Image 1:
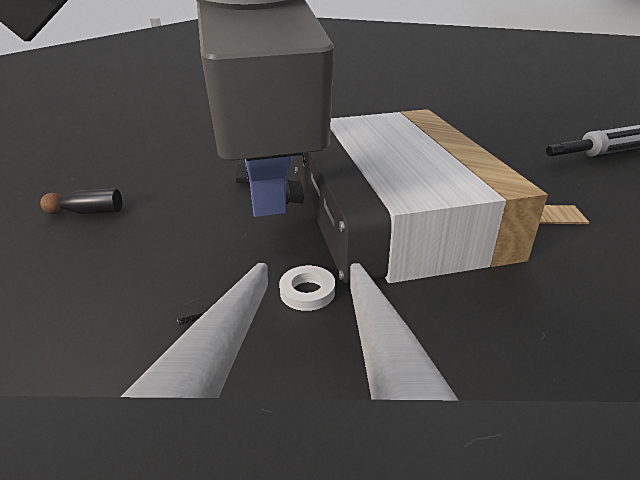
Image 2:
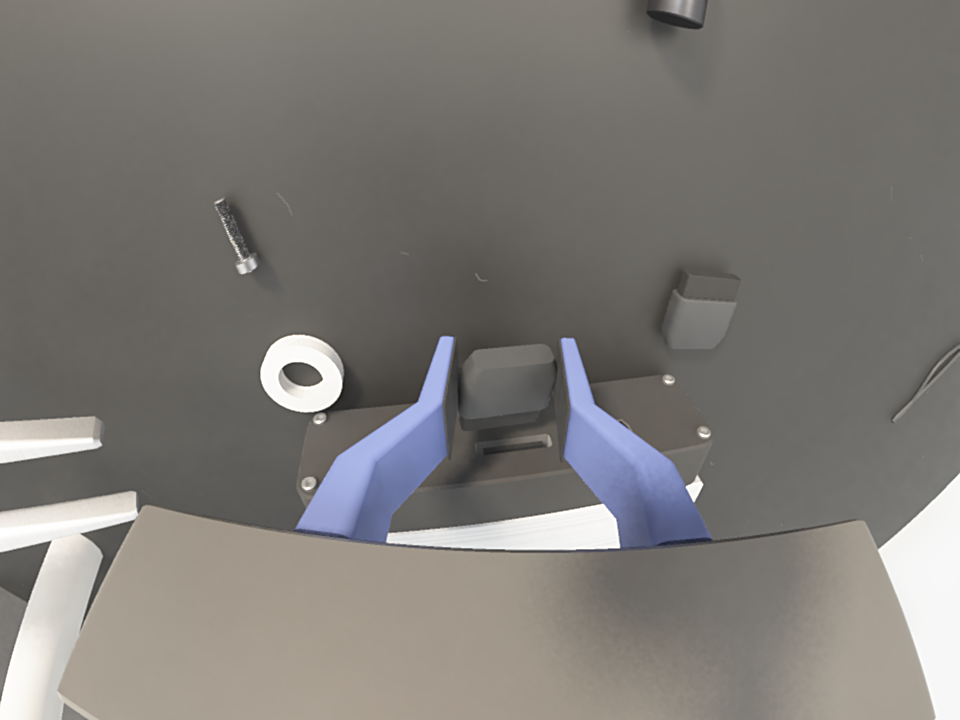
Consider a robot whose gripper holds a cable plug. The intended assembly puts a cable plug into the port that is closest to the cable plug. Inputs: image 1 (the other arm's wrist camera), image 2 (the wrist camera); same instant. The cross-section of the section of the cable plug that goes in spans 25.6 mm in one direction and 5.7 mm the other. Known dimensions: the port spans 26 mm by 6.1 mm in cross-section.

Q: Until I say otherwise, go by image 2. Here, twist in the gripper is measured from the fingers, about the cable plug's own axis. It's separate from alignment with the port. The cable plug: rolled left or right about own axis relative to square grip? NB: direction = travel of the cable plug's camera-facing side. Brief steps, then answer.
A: Across its leading end, its midline runs from (460, 424) to (535, 414)
Square in the fingers, that would run from (459, 415) to (537, 423)
So it's rolled about 16° right
Final answer: Right
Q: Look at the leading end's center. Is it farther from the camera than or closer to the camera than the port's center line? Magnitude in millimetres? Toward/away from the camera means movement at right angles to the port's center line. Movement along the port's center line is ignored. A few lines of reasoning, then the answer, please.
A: Image 2: leading end at (498, 419), port at (513, 444)
Image 1: leading end at (301, 192), port at (315, 183)
Let g be the gap along the axis, d the offset away from image 2's camera, and s the offset to the right in image 2
s ≈ -5.2 mm
In image 2 it looks 8.0 mm out along the axis: 0.68 g + 0.74 d + 0.02 s = 8.0
In image 1 it looks 9.1 mm out along the axis: 0.98 g + 0.11 d + 0.14 s = 9.1
Solving: g = 9.8 mm, d = 1.9 mm
Final answer: Farther, 1.9 mm
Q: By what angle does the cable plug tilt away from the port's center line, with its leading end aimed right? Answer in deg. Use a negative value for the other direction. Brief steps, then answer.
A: Leading end at (498, 419)
30 mm back along its center line: (513, 358)
If it were straight, that would be at (498, 343)
The difference has a component of 14.9 px right
At about 3.57 px/mm, that's 14.9 / 3.57 = 4.2 mm
Its tail end leans asin(4.2 / 30) = 8° that way, so its leading end points left
Final answer: -8
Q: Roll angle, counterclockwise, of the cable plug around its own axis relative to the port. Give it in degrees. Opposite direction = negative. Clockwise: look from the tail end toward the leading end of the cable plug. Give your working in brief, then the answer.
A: Across its leading end, its midline runs from (460, 424) to (535, 414)
Matched to the port, that would run from (459, 421) to (536, 417)
So it's rolled about 5° counterclockwise
Final answer: +5
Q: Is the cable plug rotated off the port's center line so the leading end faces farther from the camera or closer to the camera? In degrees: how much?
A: Farther, 11 deg
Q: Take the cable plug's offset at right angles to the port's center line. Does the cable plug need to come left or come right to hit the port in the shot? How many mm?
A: Right, 5.2 mm
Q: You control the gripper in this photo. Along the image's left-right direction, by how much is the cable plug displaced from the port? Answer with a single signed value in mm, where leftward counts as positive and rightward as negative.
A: +5.2 mm
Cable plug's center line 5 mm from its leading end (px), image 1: (293, 191)
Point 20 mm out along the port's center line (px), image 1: (284, 186)
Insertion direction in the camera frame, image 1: [0.98, -0.14, 0.17]
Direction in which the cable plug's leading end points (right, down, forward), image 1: [0.98, 0.09, 0.20]
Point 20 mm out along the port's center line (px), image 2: (515, 400)
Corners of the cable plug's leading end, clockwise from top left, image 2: (458, 417), (532, 407), (537, 421), (461, 432)
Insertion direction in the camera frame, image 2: [0.02, 0.80, 0.60]
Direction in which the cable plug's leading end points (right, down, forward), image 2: [-0.10, 0.67, 0.74]
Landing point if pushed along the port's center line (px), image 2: (498, 440)
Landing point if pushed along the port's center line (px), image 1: (316, 190)
